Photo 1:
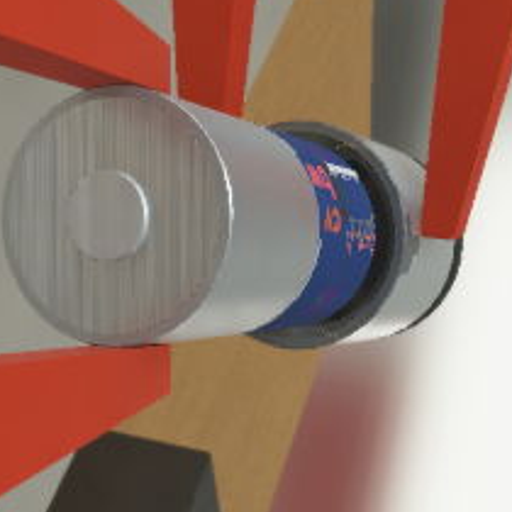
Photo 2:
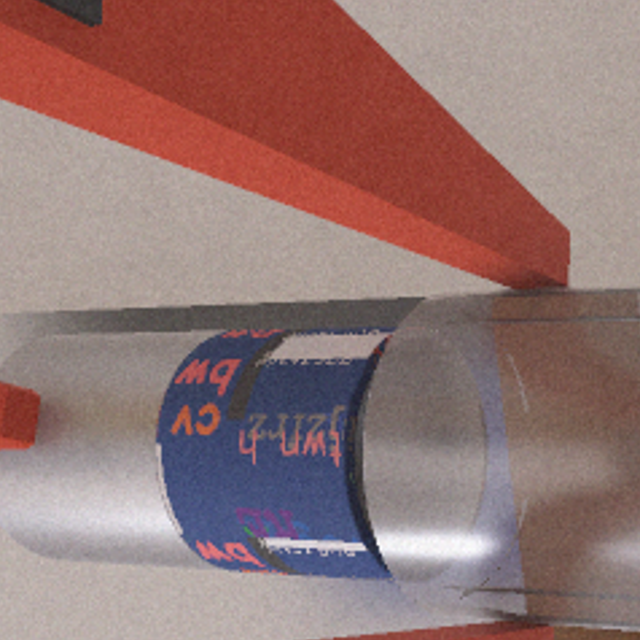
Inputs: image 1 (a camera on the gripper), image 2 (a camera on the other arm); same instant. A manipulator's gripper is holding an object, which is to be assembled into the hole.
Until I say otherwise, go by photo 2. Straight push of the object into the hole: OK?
Yes. It's lined up and straight, so guide it straight in.
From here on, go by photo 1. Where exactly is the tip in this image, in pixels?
[285, 234]
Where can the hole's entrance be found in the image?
[295, 235]
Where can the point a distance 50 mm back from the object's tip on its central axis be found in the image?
[151, 220]
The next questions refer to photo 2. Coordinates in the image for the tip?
[424, 455]
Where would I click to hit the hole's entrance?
[458, 455]
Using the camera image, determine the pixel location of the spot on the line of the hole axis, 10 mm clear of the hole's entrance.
[392, 454]
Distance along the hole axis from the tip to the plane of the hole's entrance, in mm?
5.0 mm
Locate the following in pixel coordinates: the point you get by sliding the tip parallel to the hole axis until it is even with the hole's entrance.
[457, 455]
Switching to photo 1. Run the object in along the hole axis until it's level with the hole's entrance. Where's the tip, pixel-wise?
[295, 235]
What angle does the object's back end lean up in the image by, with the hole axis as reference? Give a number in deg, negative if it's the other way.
0
